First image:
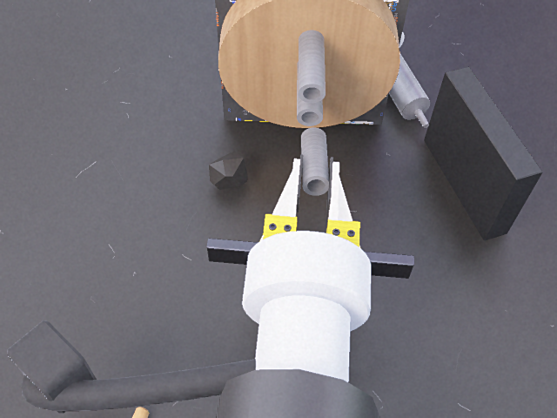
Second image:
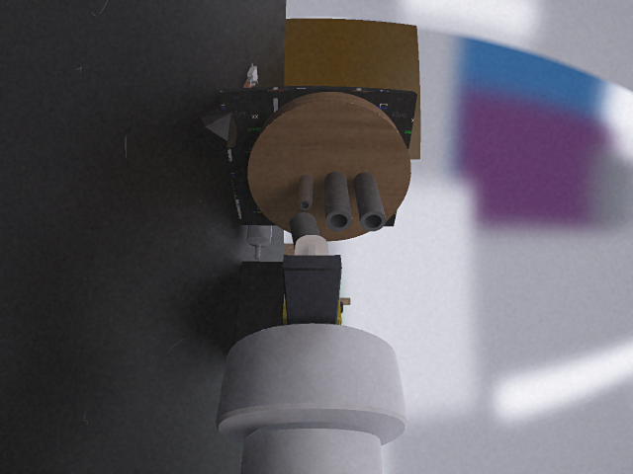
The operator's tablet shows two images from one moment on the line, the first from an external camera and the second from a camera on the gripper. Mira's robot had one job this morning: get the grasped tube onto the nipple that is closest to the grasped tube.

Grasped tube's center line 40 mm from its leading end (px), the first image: (315, 180)
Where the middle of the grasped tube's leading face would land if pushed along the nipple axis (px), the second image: (303, 209)

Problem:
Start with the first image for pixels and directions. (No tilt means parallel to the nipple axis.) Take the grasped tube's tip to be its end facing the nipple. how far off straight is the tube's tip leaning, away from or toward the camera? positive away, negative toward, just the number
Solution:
+11°

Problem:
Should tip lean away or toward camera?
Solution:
toward
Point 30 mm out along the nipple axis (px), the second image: (302, 238)
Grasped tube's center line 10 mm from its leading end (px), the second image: (305, 233)
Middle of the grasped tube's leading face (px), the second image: (302, 222)
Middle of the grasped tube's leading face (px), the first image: (313, 137)

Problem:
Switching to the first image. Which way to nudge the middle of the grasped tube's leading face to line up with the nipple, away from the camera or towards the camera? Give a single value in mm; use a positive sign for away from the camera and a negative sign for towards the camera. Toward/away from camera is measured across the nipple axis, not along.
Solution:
-1

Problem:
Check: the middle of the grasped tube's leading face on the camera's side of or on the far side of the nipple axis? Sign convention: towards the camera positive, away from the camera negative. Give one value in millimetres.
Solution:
-1
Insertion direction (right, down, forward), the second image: [0.02, -0.66, 0.76]
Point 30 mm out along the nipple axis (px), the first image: (308, 158)

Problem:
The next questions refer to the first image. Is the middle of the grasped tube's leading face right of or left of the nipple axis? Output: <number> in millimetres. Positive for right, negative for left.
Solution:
3

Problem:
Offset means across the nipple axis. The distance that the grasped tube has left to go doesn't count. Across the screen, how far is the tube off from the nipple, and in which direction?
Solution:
3 mm to the right

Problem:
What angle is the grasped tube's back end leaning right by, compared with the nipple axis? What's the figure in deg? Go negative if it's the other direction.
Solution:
1
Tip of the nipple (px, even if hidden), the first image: (307, 120)
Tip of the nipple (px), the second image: (304, 205)
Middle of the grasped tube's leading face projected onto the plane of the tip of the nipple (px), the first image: (313, 122)

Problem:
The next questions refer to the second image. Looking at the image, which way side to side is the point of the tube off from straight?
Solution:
Left

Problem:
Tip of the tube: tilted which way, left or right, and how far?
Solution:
11° to the left
